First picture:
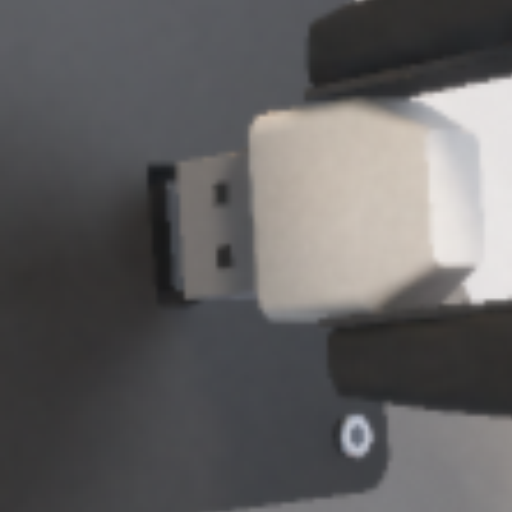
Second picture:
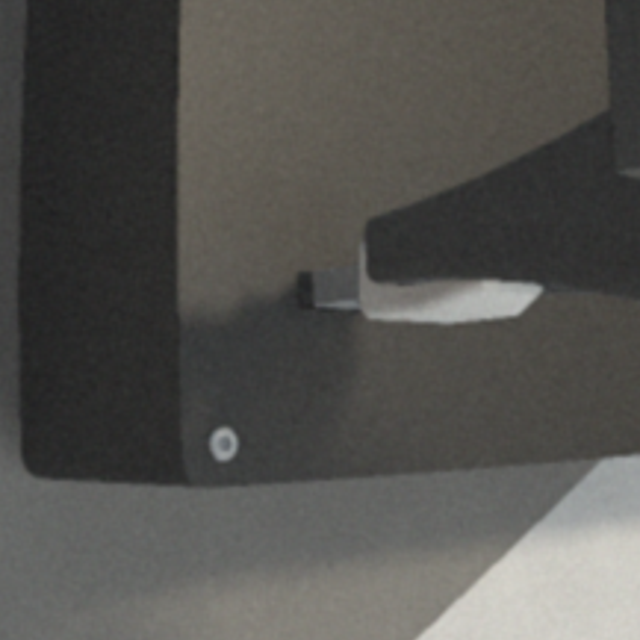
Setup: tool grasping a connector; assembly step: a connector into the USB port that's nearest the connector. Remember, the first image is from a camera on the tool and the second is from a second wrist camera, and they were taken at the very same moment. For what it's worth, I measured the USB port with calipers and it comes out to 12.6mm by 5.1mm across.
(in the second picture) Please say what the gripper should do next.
It's lined up and straight, so push it straight in.
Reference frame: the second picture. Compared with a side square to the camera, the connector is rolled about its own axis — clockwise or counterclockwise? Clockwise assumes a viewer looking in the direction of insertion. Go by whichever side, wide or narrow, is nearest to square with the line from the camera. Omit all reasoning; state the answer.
Clockwise
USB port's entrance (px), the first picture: x=174, y=234
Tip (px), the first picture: x=198, y=231
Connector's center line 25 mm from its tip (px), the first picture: x=408, y=204
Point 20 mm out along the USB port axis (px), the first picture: x=334, y=209
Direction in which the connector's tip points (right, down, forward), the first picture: [-0.73, 0.04, 0.68]
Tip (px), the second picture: x=347, y=291
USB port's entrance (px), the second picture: x=333, y=292
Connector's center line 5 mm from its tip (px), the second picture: x=371, y=287
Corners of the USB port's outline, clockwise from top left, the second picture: x=296, y=270, x=367, y=276, x=368, y=312, x=297, y=309
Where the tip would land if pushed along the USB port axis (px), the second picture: x=333, y=293
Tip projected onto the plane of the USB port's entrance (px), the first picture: x=176, y=235
